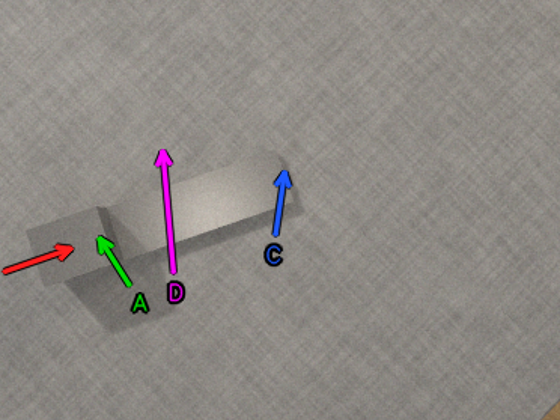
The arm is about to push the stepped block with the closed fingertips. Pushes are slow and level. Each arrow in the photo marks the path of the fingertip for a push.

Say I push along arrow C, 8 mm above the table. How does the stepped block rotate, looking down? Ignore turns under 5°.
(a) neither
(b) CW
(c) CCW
c
